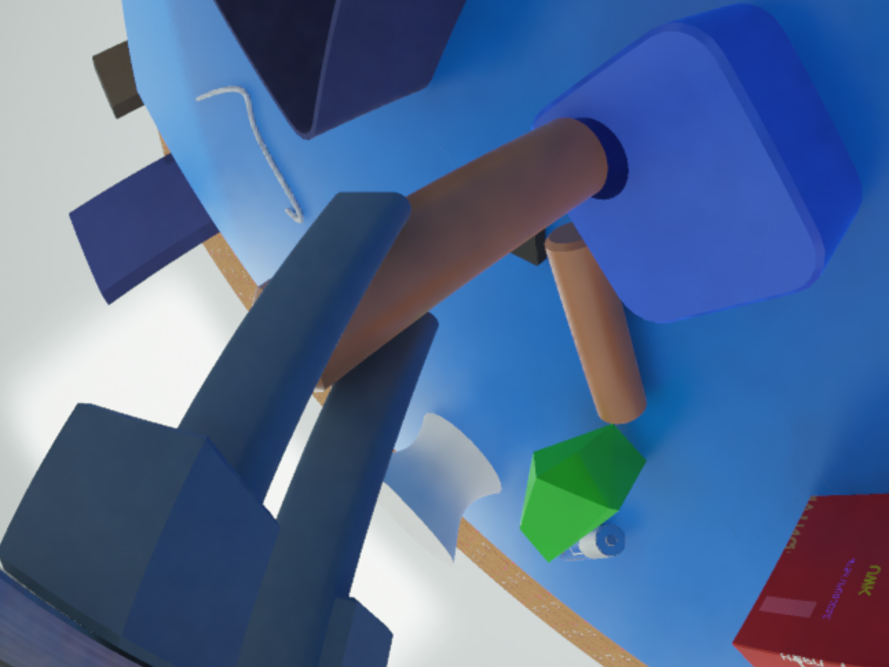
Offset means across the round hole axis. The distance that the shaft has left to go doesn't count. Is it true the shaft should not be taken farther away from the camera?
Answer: Yes

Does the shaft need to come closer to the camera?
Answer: Yes.

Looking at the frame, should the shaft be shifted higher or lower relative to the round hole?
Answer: Lower
